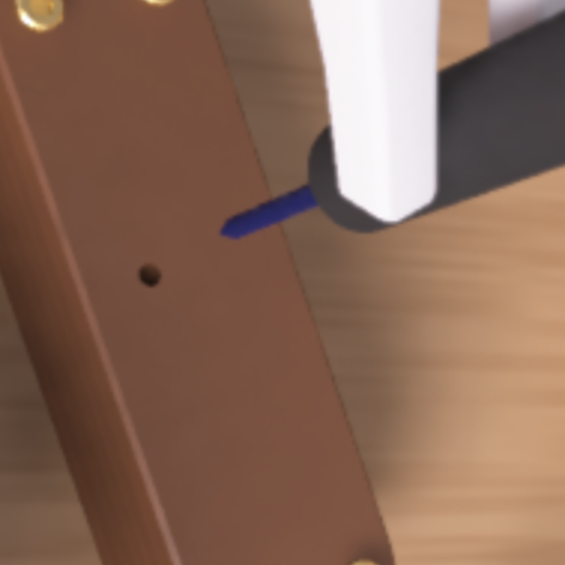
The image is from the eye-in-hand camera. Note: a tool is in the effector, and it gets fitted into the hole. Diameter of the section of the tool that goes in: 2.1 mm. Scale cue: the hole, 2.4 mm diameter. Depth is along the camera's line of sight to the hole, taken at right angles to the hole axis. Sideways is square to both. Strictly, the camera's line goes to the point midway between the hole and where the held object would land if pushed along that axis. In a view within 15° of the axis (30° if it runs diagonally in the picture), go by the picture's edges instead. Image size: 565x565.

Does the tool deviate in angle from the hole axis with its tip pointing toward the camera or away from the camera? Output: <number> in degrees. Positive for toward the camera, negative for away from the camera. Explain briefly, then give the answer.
If it were straight, the tool would be seen about 27° from end-on
It's seen about 25° from end-on
Its back end leans 27 - 25 = 2° toward the camera, so its tip points away from the camera
Answer: -2

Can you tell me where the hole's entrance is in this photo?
(149, 275)

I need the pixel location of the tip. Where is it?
(220, 233)

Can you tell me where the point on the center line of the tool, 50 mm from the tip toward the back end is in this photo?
(511, 112)

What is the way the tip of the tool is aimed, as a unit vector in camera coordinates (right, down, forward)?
[-0.51, 0.12, 0.85]

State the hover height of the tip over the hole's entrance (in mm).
17.3 mm

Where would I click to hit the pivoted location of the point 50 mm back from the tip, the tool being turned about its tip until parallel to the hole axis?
(527, 103)

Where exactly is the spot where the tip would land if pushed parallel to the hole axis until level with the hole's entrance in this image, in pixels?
(148, 263)
